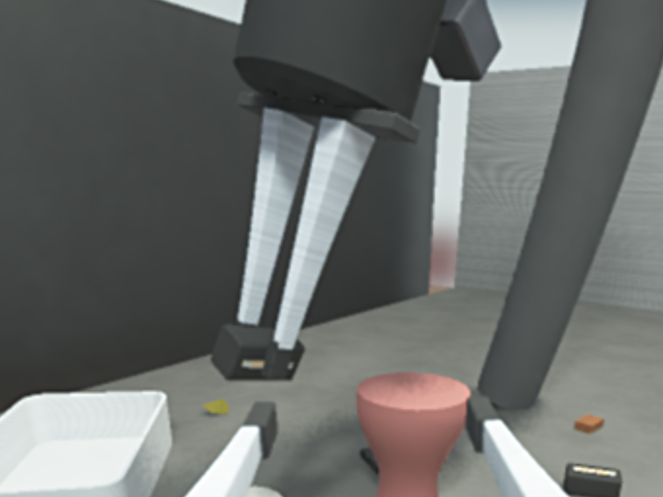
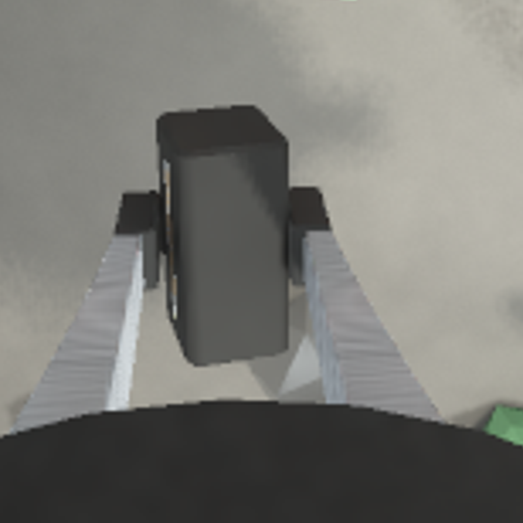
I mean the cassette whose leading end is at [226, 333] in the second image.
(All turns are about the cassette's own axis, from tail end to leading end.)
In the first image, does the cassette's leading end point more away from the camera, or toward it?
toward
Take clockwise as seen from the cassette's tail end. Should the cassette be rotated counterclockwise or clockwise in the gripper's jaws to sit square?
clockwise
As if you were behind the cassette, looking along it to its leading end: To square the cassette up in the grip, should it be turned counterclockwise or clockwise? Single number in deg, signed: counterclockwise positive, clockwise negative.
-13.1
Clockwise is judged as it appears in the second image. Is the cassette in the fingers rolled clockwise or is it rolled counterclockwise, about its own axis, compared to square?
counterclockwise
